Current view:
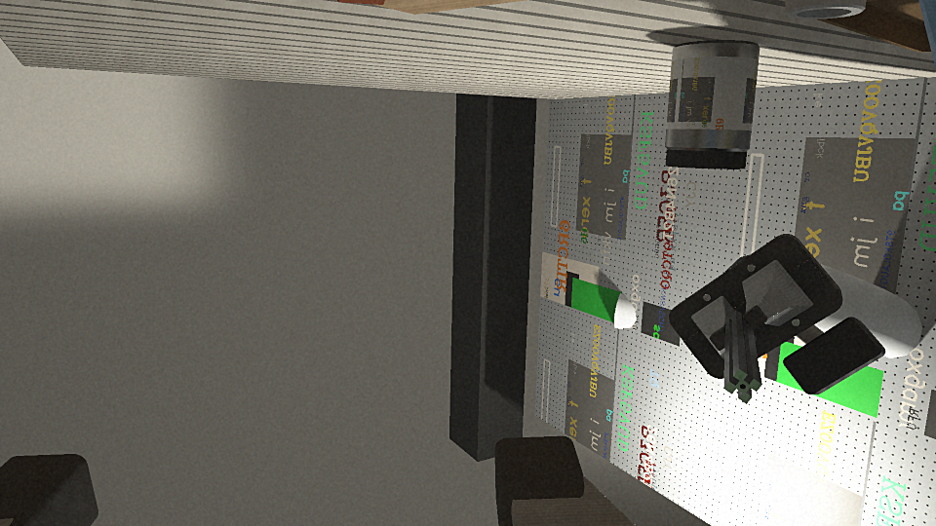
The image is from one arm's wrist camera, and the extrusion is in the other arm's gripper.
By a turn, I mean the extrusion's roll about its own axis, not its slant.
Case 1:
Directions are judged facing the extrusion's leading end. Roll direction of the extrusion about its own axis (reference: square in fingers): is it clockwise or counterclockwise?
Counterclockwise
